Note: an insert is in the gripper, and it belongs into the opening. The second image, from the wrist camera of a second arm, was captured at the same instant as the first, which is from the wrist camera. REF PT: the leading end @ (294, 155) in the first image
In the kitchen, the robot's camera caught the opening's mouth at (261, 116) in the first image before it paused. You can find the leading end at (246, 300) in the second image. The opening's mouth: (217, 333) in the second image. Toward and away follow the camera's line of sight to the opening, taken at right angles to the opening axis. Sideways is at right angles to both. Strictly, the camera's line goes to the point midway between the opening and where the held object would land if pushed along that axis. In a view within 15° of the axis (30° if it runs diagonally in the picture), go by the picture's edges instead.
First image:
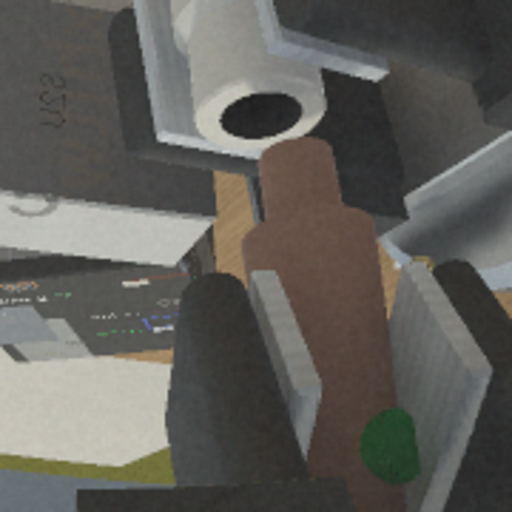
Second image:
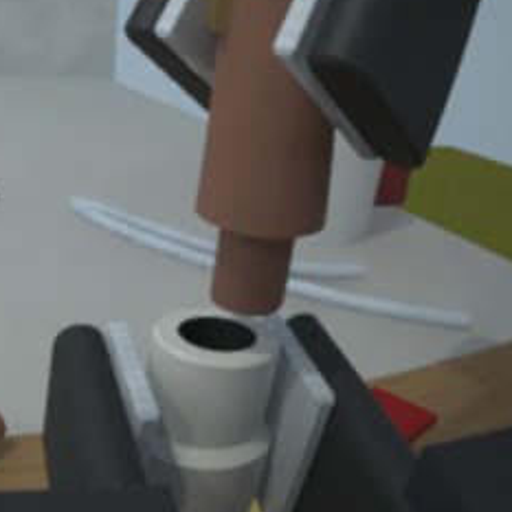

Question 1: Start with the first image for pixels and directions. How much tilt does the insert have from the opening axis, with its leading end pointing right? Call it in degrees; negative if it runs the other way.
-1

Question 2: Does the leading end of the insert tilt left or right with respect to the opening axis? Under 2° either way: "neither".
neither
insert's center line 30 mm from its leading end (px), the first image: (334, 429)
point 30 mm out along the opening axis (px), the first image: (293, 379)
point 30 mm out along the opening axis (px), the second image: (252, 62)
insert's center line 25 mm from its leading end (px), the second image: (277, 65)
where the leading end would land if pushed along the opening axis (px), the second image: (238, 343)
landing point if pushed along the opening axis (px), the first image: (288, 115)
